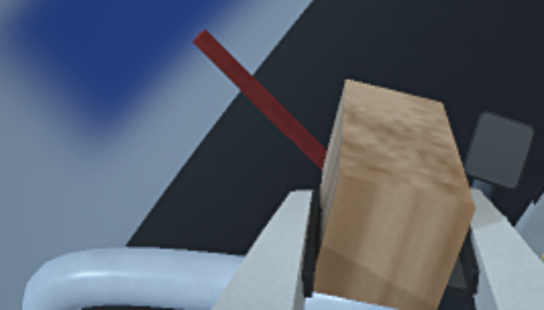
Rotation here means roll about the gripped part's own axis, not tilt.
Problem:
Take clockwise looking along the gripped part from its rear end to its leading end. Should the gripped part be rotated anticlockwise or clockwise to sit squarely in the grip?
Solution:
anticlockwise
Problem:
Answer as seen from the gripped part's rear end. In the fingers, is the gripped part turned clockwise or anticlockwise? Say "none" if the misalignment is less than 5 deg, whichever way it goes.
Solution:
clockwise
